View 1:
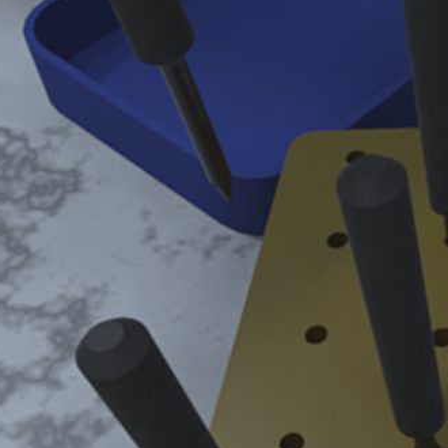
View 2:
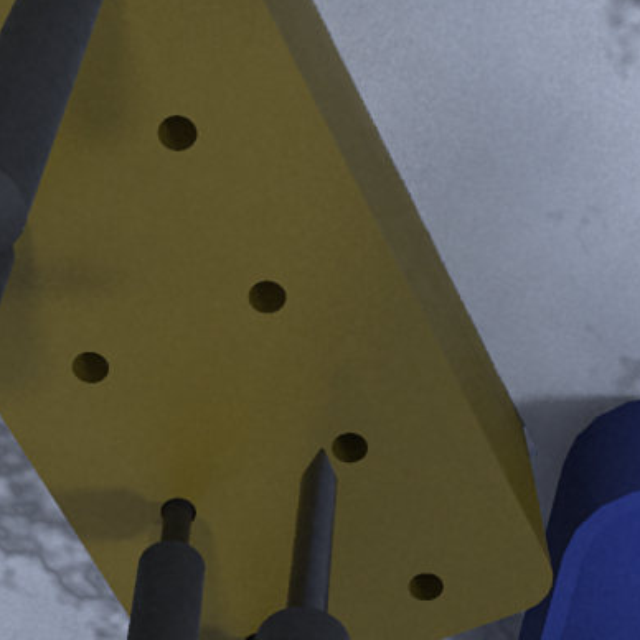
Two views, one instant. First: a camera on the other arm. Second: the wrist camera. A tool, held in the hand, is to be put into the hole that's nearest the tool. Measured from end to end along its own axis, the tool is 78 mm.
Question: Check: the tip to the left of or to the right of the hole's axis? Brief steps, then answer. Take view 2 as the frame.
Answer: Tip at (322, 450), hole at (267, 297)
Gap along the axis ≈ 32.3 mm
Pushed straight in, it lands at (321, 280)
Its miss has a component of 53.9 px right
Scale that way ≈ 8.6 px/mm
Offset = 53.9 / 8.6 = 6.3 mm
So: right
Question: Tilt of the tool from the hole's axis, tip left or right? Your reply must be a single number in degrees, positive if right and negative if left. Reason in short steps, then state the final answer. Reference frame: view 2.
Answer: Tip at (322, 450)
20 mm back along its center line: (309, 579)
If it were straight, that would be at (322, 592)
The difference has a component of 13.5 px left
At about 11.63 px/mm, that's 13.5 / 11.63 = 1.2 mm
Its rear end leans asin(1.2 / 20) = 3° that way, so its tip points right
So: 3
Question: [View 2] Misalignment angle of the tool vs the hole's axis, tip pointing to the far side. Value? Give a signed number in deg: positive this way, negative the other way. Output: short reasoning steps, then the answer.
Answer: If it were straight, the tool would be seen about 36° from end-on
It's seen about 33° from end-on
Its rear end leans 36 - 33 = 3° to the near side, so its tip points to the far side
So: 3
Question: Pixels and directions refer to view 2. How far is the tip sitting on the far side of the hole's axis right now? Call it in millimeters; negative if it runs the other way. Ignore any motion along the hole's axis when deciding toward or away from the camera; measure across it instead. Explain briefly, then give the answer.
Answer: View 2: tip at (322, 450), hole at (267, 297)
View 1: tip at (230, 200), hole at (316, 334)
Let g be the gap along the axis, d the offset away from view 2's camera, and s the offset to the right in view 2
s ≈ 6.3 mm
In view 2 it looks 14.5 mm out along the axis: 0.52 g + 0.85 d - 0.03 s = 14.5
In view 1 it looks -5.8 mm across the axis (right is positive): 0.78 d - 0.62 s = -5.8
Solving: g = 32.2 mm, d = -2.4 mm
So: -2.4
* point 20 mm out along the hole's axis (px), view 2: (261, 396)
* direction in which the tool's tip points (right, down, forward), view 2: [0.07, -0.32, 0.94]
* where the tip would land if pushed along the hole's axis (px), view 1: (282, 331)
